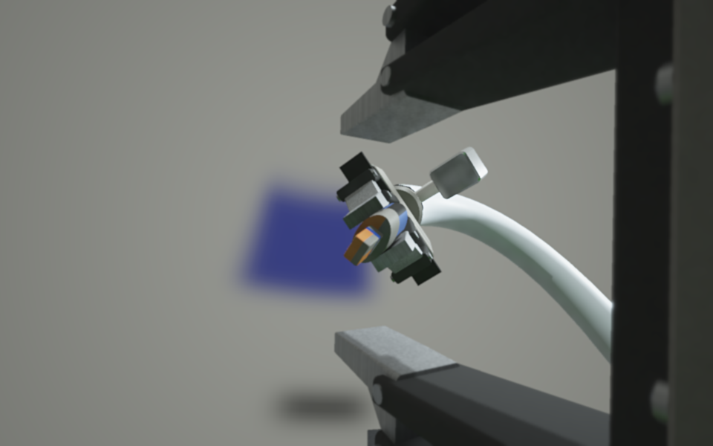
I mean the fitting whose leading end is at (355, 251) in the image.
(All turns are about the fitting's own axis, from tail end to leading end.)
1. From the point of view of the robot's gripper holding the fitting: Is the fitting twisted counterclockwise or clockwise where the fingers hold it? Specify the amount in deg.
clockwise, 21.0 degrees
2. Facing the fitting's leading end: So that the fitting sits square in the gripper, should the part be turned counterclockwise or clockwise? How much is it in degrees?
clockwise, 21.0 degrees
